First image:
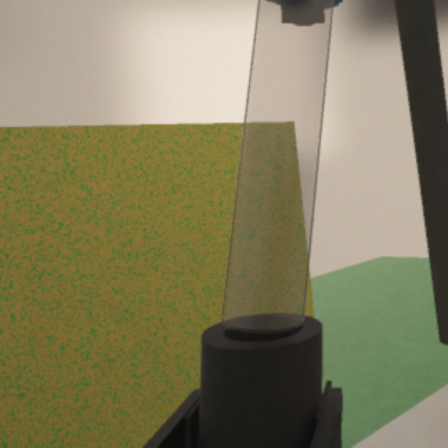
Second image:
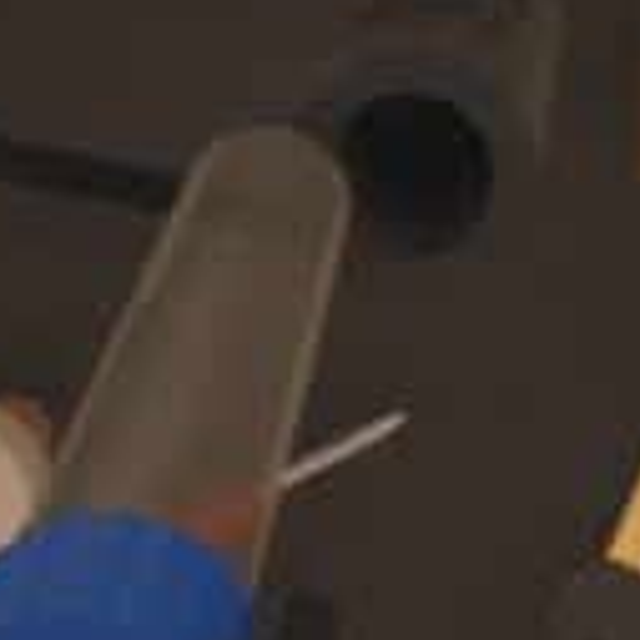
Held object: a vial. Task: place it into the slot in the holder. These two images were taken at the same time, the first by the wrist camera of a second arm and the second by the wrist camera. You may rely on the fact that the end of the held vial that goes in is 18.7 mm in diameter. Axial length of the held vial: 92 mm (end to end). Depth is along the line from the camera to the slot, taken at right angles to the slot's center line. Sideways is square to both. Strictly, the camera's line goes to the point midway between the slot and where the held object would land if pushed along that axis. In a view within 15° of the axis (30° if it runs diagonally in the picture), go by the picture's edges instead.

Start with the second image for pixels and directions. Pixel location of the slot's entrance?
(409,175)
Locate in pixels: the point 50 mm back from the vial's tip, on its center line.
(183,436)
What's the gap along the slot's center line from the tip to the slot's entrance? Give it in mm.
5.8 mm
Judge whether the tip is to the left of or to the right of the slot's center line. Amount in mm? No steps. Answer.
left, 13.6 mm
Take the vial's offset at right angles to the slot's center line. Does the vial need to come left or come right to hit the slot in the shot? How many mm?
Right, 13.6 mm
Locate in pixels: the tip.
(268,200)
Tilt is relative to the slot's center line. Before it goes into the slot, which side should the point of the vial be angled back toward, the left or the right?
It should be angled back toward the right.
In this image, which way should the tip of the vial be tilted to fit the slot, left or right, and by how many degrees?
Right, 4 degrees
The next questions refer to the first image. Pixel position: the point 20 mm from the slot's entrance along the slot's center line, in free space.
(265,250)
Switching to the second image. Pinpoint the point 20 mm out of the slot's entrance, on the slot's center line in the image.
(387,235)
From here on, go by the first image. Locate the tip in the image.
(262,323)
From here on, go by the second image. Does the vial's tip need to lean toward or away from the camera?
It needs to lean away from the camera.
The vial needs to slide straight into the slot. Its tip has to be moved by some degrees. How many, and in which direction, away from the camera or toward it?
4 degrees, away from the camera.
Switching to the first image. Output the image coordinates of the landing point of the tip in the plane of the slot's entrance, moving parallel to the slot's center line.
(262,349)
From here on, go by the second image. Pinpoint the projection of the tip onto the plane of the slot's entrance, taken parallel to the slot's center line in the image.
(277,184)
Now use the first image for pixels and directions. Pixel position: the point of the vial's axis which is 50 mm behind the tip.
(285,110)
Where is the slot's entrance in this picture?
(263,329)
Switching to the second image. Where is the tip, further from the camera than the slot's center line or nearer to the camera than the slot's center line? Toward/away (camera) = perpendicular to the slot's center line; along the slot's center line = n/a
further
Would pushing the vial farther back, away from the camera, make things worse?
Yes
